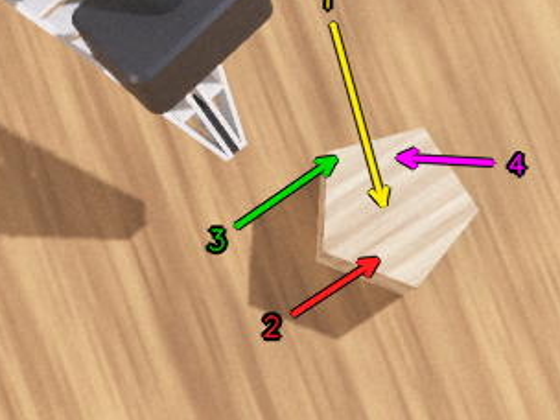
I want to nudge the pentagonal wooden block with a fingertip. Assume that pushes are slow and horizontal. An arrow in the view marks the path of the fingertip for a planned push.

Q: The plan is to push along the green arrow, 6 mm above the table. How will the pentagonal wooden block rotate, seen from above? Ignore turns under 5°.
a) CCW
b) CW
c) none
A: b
